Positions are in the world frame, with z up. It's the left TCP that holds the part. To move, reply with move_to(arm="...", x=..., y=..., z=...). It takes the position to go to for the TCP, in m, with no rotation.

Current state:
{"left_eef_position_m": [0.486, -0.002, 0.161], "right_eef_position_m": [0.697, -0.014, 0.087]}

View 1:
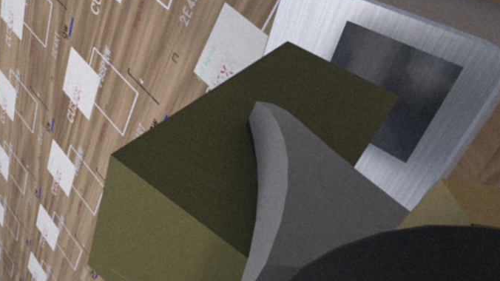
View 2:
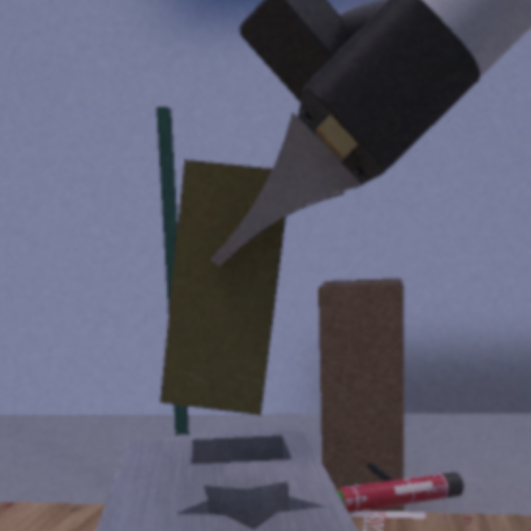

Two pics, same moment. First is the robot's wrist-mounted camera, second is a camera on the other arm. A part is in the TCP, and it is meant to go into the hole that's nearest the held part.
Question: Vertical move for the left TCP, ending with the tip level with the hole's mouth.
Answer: move_to(arm="left", x=0.486, y=-0.002, z=0.138)

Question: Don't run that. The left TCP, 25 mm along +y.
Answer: move_to(arm="left", x=0.486, y=0.023, z=0.161)
